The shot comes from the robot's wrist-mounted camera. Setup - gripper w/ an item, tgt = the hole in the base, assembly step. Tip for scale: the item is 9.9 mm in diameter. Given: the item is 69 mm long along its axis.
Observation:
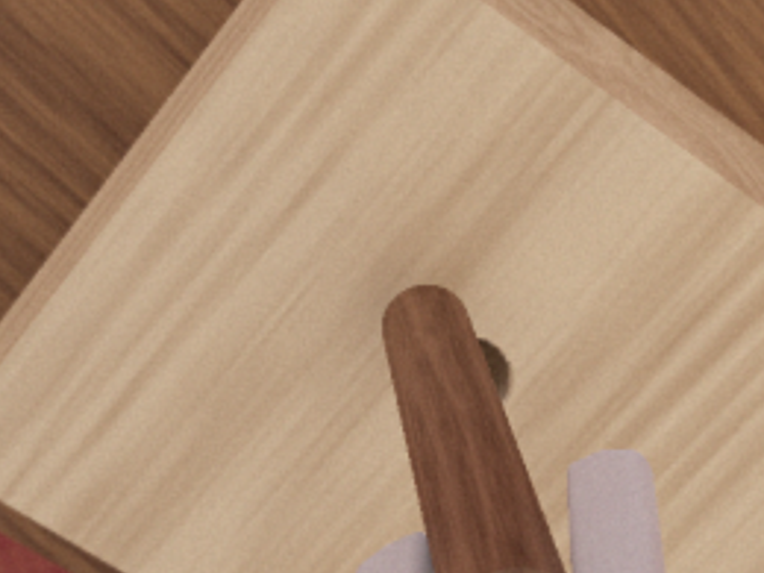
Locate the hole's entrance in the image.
[461, 380]
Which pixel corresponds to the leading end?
[425, 326]
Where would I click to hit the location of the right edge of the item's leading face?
[469, 324]
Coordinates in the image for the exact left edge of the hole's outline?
[411, 381]
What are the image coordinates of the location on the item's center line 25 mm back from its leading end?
[450, 409]
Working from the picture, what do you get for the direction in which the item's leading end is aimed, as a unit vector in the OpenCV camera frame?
[-0.12, -0.25, 0.96]
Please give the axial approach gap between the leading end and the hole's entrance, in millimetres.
1.1
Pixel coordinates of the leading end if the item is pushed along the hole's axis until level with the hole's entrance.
[425, 322]
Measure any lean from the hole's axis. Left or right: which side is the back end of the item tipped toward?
Right
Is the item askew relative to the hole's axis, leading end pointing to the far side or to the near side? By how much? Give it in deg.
10° to the far side
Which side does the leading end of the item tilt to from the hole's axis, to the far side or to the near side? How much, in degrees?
10° to the far side
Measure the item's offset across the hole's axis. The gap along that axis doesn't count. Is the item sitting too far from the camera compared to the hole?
No
